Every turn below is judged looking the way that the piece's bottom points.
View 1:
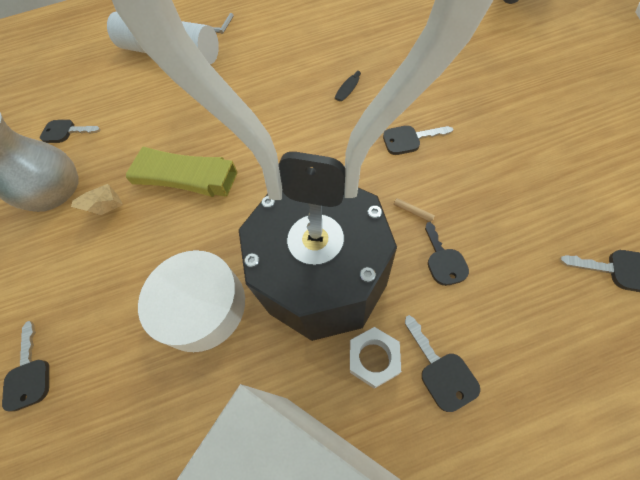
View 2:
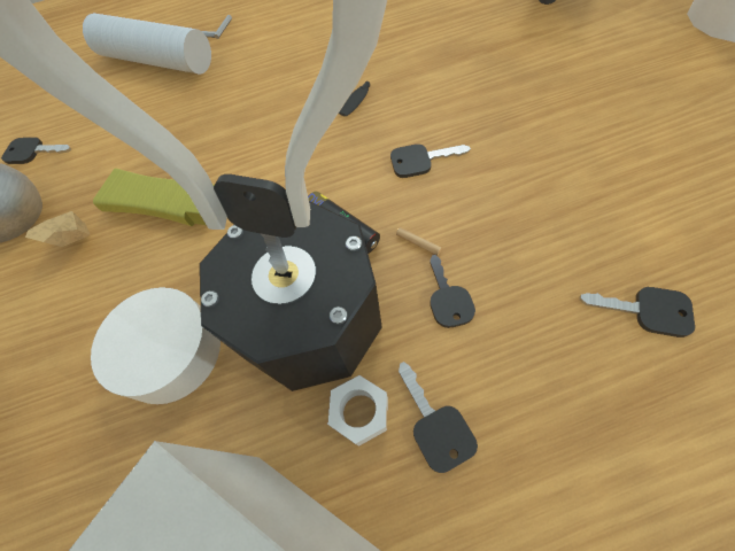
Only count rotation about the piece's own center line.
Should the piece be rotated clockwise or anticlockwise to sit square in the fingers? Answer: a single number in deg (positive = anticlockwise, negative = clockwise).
14
